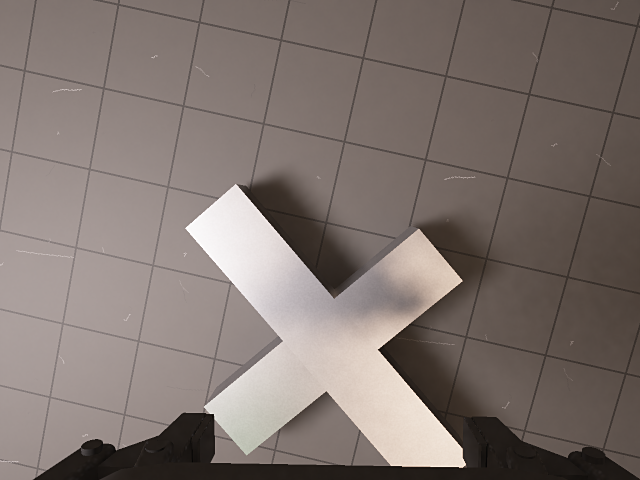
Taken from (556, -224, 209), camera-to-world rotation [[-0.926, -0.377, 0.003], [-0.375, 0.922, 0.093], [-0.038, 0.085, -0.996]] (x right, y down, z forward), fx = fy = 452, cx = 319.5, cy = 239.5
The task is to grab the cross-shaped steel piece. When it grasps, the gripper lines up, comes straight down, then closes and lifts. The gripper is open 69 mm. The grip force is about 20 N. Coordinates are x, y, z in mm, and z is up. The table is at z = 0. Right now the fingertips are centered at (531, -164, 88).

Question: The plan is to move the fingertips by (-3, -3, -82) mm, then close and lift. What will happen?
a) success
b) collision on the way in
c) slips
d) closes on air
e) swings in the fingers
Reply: b
